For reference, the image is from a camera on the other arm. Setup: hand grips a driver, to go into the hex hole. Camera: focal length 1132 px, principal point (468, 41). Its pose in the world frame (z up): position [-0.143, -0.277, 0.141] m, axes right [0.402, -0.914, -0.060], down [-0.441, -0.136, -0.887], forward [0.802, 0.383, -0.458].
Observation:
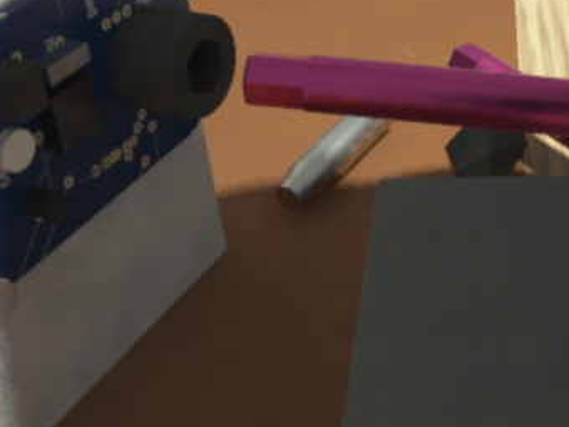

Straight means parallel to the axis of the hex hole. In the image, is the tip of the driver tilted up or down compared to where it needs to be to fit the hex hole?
down
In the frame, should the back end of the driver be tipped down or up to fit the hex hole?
down
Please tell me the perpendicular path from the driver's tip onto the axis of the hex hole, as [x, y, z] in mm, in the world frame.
[-0.5, 0.0, 0.9]
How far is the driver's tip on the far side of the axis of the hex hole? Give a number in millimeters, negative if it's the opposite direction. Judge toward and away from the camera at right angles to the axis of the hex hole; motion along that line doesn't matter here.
1
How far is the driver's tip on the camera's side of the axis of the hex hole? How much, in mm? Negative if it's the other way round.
-1
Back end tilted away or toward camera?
away
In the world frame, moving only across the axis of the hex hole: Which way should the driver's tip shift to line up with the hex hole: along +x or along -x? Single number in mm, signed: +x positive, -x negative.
-1
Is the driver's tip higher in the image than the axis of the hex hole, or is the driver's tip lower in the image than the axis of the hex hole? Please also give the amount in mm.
0 mm
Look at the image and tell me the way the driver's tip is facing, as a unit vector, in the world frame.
[-0.31, 0.94, 0.11]
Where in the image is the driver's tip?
(248, 77)
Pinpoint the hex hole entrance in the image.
(205, 66)
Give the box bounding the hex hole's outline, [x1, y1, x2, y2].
[186, 39, 222, 93]
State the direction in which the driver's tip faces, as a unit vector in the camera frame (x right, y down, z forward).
[-0.99, -0.09, 0.06]
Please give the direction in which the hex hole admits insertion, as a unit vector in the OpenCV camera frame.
[-0.91, -0.14, 0.38]
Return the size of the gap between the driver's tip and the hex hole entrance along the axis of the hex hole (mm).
8 mm
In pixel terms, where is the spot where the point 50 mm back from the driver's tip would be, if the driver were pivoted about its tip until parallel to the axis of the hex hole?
(534, 128)
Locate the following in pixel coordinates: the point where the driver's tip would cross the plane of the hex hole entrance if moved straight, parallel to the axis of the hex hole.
(207, 70)
